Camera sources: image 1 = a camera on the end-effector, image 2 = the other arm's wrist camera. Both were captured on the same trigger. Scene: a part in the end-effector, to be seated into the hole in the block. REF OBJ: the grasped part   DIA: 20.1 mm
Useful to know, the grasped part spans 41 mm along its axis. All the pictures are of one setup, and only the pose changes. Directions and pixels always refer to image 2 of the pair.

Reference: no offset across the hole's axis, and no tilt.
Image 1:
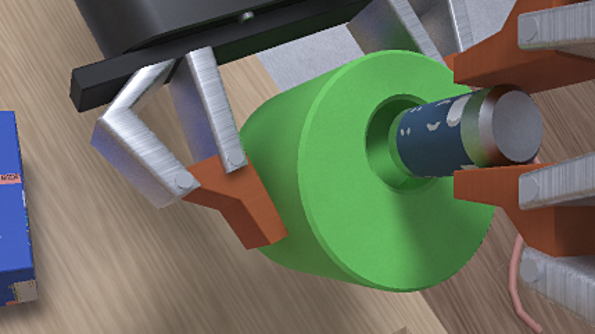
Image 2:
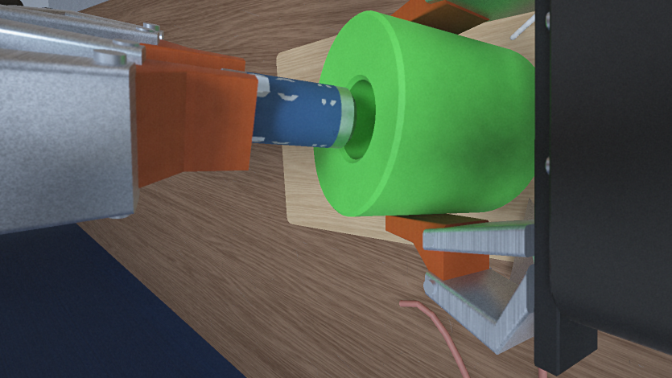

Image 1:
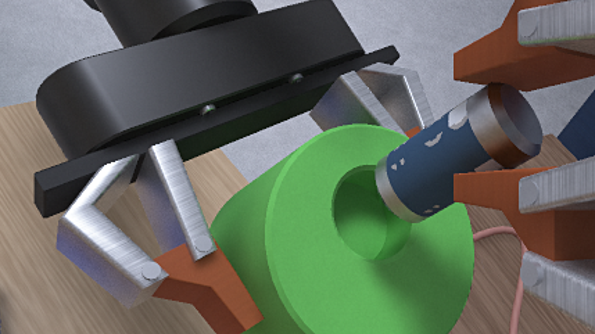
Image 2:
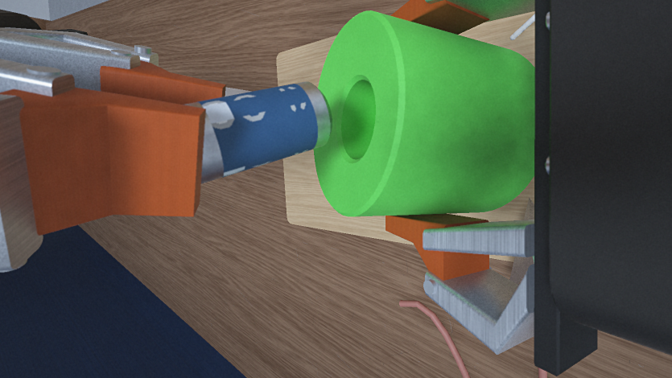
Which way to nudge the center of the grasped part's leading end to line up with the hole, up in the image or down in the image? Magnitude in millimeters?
0.7 mm down

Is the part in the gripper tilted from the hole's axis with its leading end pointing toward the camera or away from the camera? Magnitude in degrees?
9.7 deg away

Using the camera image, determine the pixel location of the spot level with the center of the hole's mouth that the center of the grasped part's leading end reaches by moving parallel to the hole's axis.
[358, 118]

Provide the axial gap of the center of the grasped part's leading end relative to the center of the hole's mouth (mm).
13.8

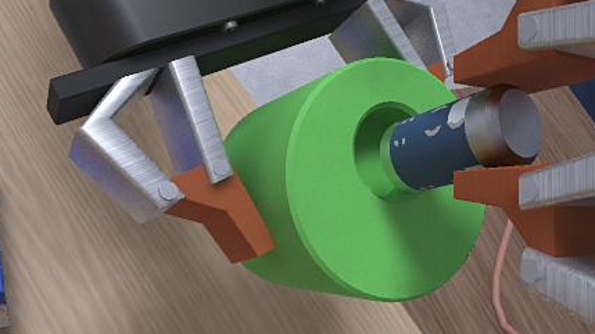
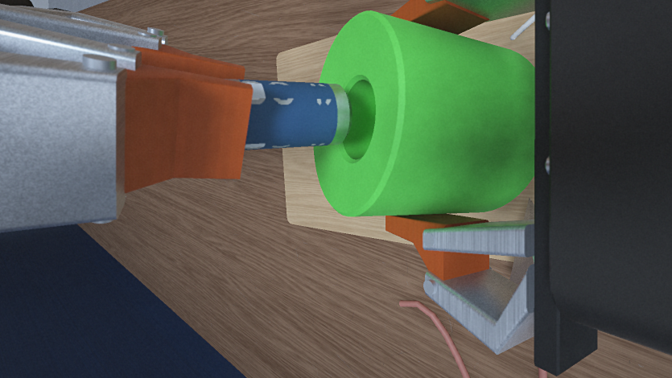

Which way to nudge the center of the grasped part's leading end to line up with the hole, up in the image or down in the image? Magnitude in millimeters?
1.2 mm down

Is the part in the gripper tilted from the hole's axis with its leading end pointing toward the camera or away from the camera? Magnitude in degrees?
3.7 deg away

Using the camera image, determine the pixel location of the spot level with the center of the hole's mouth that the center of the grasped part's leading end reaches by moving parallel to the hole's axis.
[351, 115]

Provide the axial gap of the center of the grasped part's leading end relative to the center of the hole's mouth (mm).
4.0

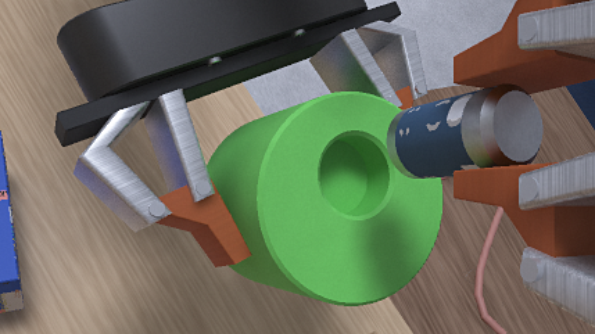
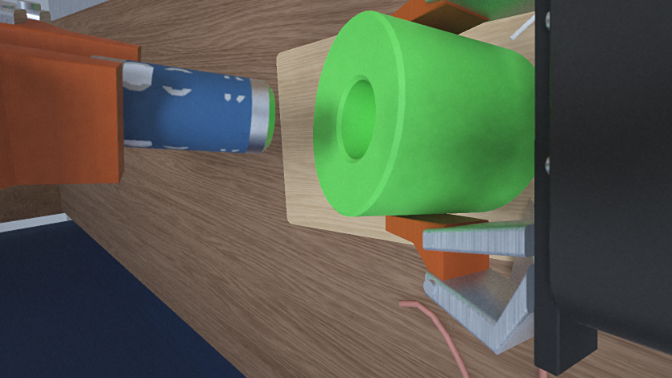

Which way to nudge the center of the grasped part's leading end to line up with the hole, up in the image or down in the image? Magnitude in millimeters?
2.3 mm up

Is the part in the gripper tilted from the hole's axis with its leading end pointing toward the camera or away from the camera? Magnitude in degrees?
0.2 deg away

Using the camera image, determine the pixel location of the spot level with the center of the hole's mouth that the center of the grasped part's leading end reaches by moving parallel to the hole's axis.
[362, 127]

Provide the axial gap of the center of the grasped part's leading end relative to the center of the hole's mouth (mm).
29.6

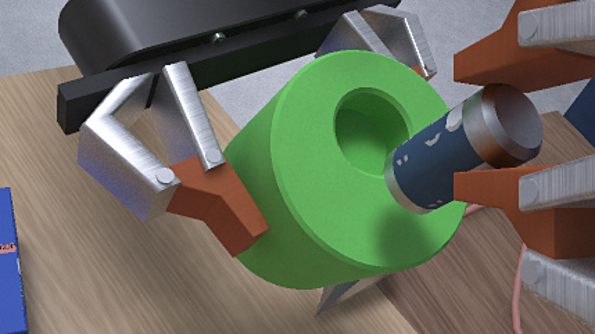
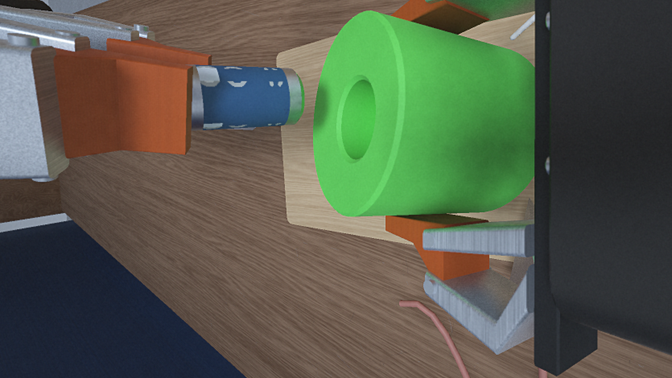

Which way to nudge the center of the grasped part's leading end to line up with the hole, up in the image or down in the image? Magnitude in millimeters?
5.3 mm down

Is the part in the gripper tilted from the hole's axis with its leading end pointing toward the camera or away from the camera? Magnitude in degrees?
6.4 deg away

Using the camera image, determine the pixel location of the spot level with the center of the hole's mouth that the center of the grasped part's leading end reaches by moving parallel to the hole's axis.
[334, 102]

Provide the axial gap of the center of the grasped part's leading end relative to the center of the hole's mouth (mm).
15.1

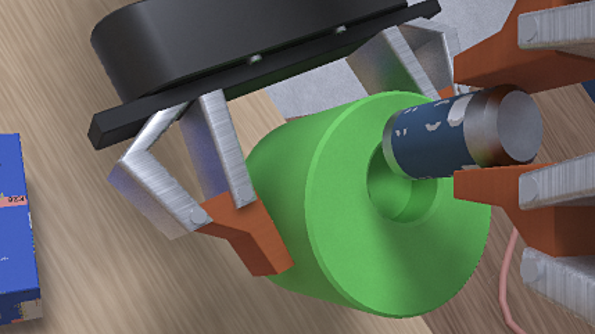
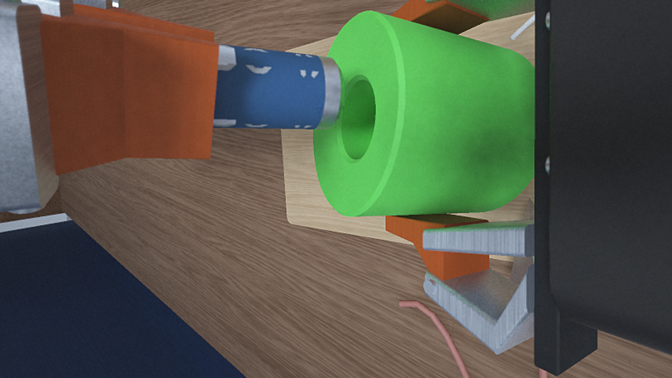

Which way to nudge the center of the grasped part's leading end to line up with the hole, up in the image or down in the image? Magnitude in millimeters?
6.9 mm down

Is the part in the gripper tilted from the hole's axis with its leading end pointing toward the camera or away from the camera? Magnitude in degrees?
0.2 deg toward

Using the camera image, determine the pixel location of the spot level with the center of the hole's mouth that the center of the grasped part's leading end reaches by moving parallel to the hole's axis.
[371, 99]

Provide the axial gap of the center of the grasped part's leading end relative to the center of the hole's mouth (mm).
12.6
